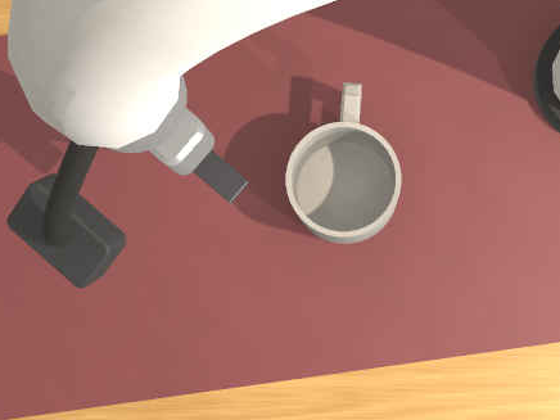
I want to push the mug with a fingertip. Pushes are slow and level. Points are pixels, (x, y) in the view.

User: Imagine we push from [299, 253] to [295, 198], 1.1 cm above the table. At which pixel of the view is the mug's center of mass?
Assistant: [345, 177]

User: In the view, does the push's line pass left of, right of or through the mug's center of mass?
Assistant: Left of it

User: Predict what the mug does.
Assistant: It slides, and turns clockwise by about 20° (seen from above).
